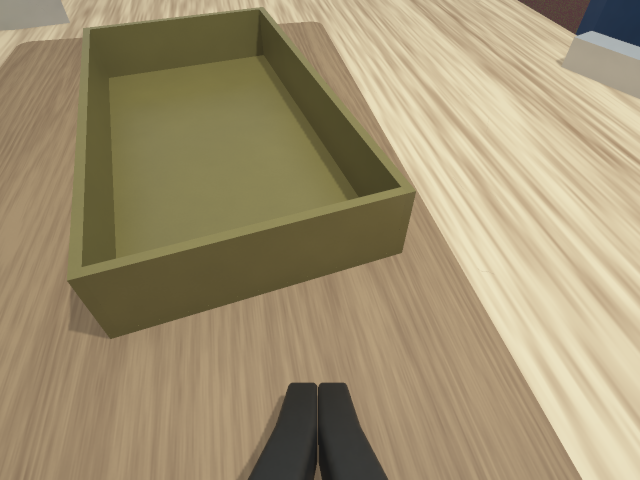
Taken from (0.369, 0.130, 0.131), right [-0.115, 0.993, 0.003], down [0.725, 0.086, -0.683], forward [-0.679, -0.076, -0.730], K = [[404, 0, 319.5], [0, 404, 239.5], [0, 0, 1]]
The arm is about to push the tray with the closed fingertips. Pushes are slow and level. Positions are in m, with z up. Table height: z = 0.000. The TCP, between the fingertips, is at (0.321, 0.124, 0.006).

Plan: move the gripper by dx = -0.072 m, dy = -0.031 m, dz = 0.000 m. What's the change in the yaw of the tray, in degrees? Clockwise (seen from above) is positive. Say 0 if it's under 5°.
0
